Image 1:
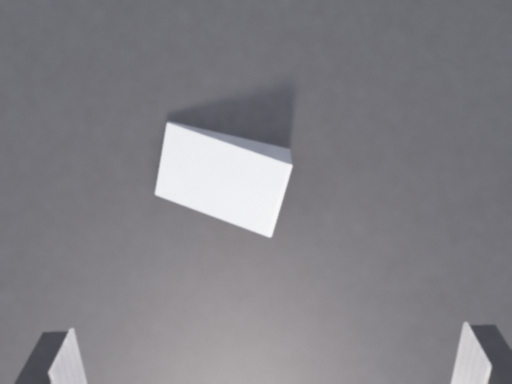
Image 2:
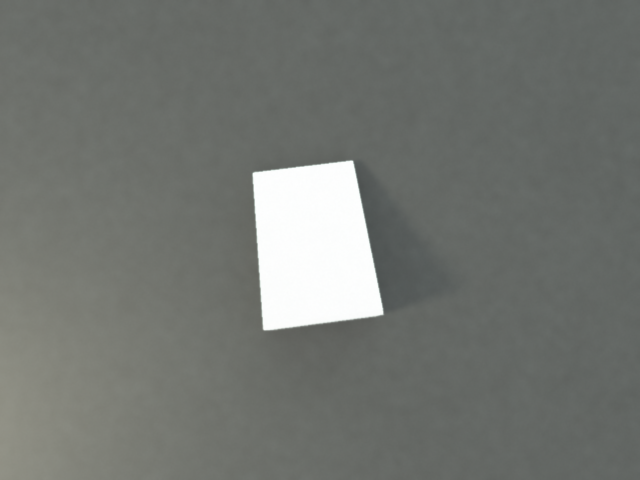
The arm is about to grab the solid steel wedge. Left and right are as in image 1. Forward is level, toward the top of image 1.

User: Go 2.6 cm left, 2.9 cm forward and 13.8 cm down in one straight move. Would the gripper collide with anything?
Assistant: No
